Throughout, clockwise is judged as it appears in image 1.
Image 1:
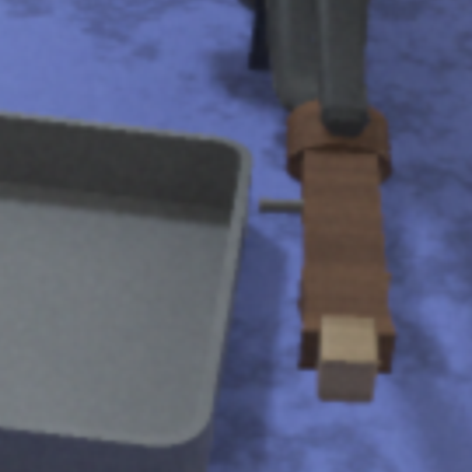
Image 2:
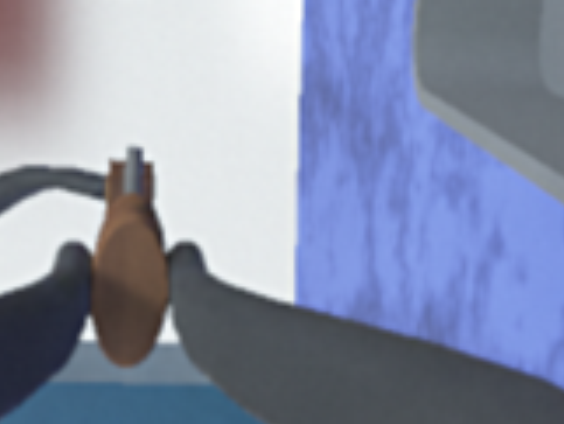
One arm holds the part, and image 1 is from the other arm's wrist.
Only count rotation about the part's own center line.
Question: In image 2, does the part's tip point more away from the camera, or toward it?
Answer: Away
